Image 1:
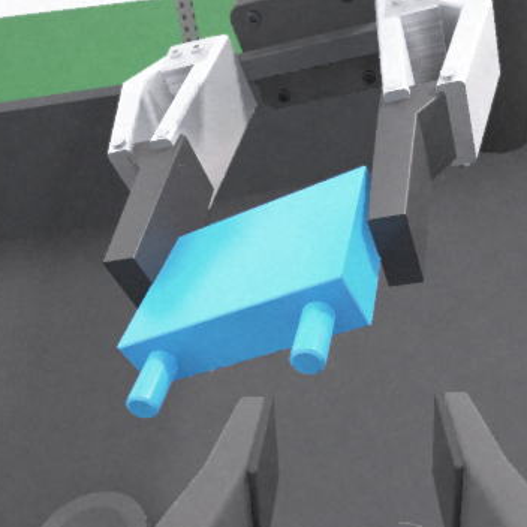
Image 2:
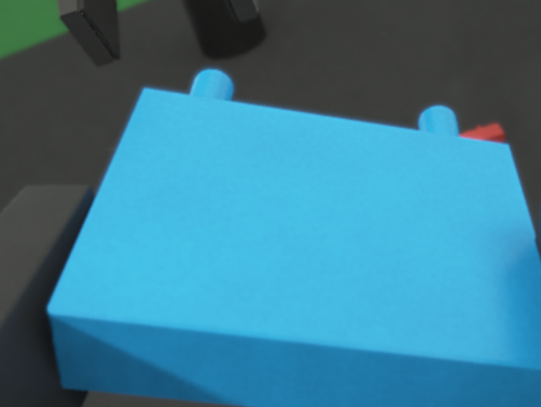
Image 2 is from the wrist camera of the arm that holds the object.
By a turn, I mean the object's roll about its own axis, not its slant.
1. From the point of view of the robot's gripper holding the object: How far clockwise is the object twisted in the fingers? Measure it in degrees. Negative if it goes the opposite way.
11
